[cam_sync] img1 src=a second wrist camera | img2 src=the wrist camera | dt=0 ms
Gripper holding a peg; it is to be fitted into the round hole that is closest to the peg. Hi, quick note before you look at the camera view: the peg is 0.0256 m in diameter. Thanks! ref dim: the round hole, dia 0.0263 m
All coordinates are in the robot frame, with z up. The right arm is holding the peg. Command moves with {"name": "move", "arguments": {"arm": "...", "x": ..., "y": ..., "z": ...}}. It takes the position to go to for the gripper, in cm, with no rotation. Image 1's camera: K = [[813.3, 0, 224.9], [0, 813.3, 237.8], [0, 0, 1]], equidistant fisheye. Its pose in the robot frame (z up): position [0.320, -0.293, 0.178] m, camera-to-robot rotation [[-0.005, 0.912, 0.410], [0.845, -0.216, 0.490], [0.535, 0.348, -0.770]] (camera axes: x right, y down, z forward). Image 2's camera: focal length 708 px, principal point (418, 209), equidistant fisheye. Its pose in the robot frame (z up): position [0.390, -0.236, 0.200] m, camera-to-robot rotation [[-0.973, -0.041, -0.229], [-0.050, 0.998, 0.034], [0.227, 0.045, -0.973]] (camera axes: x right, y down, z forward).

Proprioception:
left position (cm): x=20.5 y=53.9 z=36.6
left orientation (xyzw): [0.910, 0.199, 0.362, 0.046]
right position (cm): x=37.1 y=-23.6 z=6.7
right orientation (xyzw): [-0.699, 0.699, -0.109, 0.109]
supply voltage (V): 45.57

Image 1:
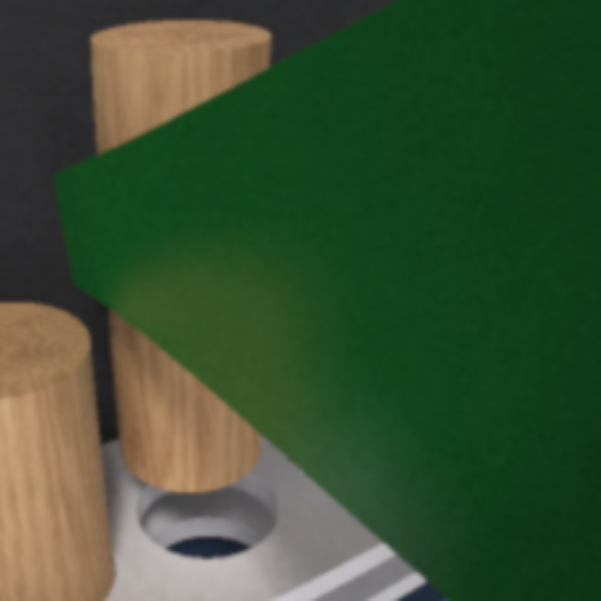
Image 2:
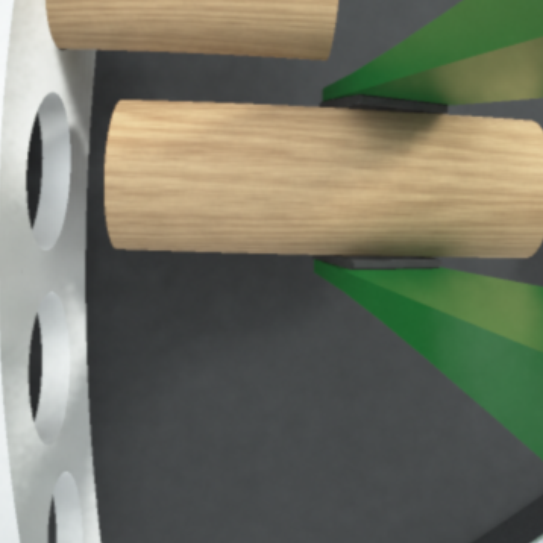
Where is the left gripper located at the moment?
x=20.5 y=53.9 z=36.6
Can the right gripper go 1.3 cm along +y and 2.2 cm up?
{"name": "move", "arguments": {"arm": "right", "x": 37.1, "y": -22.3, "z": 8.9}}
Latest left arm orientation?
[0.910, 0.199, 0.362, 0.046]
